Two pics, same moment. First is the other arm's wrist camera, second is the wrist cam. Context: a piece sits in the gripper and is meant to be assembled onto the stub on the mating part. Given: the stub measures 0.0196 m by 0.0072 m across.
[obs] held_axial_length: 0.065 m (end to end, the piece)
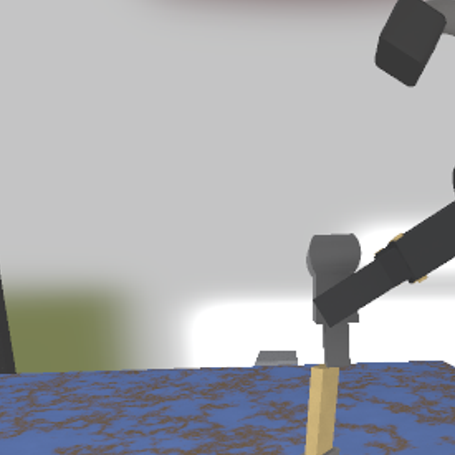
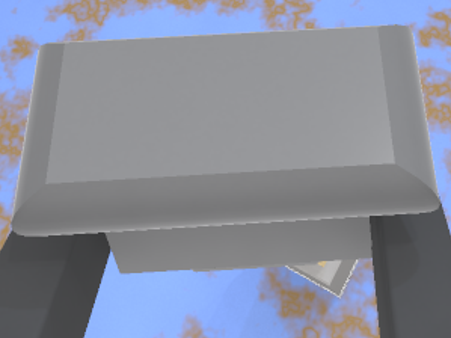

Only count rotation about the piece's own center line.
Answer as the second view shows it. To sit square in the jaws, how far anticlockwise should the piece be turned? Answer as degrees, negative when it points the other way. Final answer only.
-3

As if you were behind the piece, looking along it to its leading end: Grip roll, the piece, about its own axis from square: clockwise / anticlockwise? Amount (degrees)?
3° anticlockwise

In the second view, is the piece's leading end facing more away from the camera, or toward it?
away
